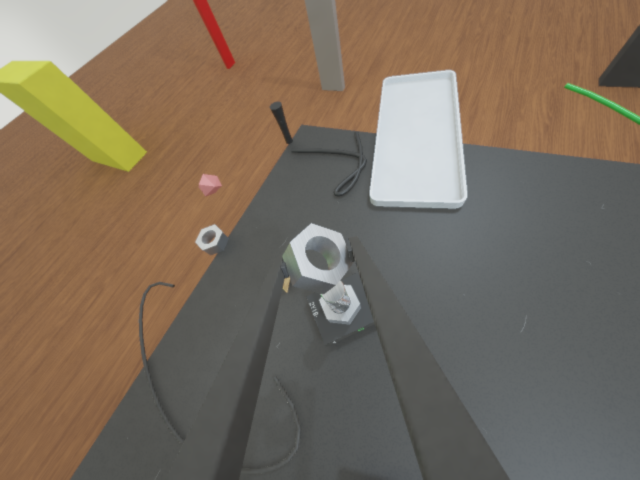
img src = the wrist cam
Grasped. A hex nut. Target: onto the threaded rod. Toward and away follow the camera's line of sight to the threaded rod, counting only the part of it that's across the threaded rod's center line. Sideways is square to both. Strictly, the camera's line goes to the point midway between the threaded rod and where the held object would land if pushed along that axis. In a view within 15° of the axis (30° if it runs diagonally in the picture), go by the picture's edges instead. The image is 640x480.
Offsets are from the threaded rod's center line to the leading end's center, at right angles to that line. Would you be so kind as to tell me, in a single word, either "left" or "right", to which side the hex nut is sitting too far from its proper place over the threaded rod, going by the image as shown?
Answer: left
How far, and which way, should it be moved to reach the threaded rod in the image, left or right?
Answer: 3 mm right
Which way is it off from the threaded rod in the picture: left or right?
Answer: Left
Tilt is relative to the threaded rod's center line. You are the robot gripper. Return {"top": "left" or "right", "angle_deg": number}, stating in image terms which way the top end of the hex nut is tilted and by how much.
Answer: {"top": "right", "angle_deg": 30}
